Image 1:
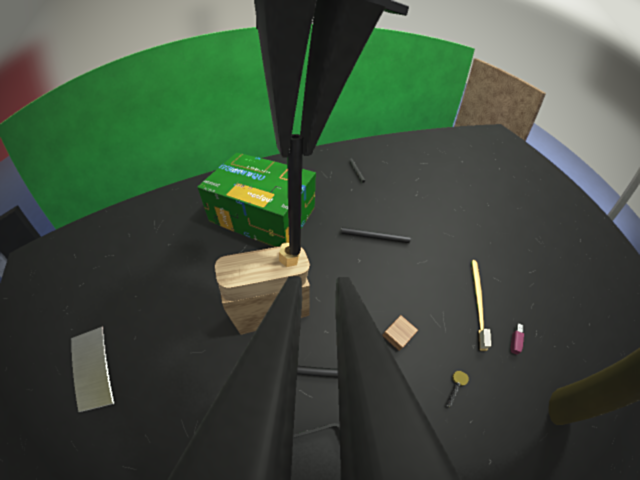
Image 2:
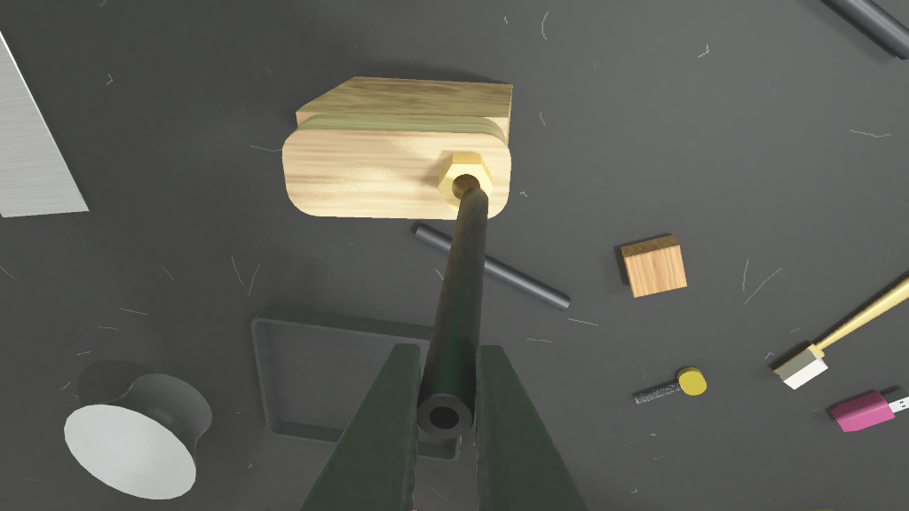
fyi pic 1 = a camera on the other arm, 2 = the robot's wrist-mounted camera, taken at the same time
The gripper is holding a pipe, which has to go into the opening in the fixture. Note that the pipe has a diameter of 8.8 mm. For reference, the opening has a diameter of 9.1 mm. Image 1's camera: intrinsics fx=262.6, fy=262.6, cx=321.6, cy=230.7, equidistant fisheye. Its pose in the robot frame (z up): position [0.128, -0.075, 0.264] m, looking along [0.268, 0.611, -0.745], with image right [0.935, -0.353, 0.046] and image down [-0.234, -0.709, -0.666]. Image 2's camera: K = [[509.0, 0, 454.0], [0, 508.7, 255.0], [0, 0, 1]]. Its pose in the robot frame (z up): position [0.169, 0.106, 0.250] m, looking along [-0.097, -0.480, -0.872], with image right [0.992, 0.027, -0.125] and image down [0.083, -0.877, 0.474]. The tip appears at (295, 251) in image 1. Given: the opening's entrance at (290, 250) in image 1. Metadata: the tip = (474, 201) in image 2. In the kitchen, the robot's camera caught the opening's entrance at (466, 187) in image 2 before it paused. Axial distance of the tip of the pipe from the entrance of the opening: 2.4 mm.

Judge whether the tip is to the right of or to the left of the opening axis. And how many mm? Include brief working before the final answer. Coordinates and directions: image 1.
Tip at (295, 251), opening at (290, 250)
Gap along the axis ≈ 2.4 mm
Pushed straight in, it lands at (294, 253)
Its miss has a component of 5.0 px to the right
Scale that way ≈ 1.28 px/mm
Offset = 5.0 / 1.28 = 3.9 mm
So: right, 3.9 mm
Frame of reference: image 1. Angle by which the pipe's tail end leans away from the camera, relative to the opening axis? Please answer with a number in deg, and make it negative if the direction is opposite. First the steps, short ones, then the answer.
If it were straight, the pipe would be seen about 40° from end-on
It's seen about 41° from end-on
Its tail end leans 41 - 40 = 1° further from the camera, so its tip points nearer to the camera
So: 1
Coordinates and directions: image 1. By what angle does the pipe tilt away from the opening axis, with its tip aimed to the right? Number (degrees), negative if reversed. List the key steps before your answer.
Tip at (295, 251)
50 mm back along its center line: (294, 200)
If it were straight, that would be at (301, 201)
The difference has a component of 7.3 px to the left
At about 1.56 px/mm, that's 7.3 / 1.56 = 4.7 mm
Its tail end leans asin(4.7 / 50) = 5° that way, so its tip points to the right
So: 5
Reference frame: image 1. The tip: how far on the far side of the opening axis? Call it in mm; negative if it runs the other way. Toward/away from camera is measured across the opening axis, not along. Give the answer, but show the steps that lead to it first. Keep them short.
Image 1: tip at (295, 251), opening at (290, 250)
Image 2: tip at (474, 201), opening at (466, 187)
Let g be the gap along the axis, d the offset away from image 1's camera, and s the offset to the right in image 1
s ≈ 4.0 mm
In image 1 it looks -0.3 mm out along the axis: 0.64 g + 0.77 d - 0.01 s = -0.3
In image 2 it looks 4.4 mm out along the axis: 0.36 g - 0.83 d + 0.42 s = 4.4
Solving: g = 2.3 mm, d = -2.3 mm
So: -2.3
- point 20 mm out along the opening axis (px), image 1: (291, 232)
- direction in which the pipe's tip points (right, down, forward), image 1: [-0.07, 0.71, 0.70]
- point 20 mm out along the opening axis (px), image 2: (467, 213)
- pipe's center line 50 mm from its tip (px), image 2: (464, 276)
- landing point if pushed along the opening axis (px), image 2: (474, 198)
